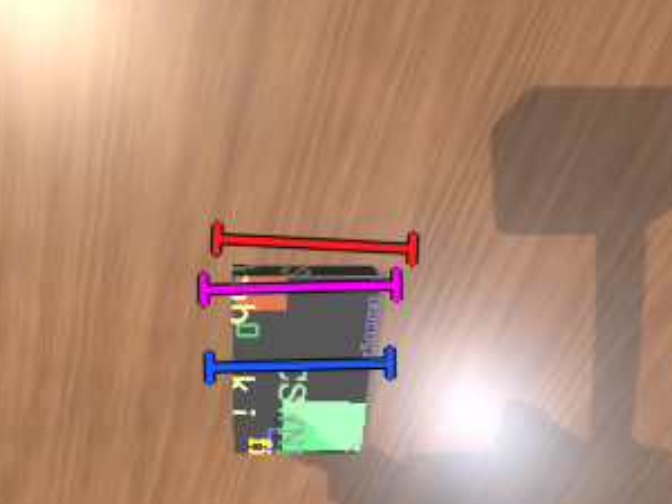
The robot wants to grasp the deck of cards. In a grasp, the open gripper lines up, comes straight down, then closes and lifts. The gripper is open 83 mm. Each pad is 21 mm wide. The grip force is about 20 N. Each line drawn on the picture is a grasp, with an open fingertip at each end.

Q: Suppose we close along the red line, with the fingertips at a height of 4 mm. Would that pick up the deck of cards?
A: No
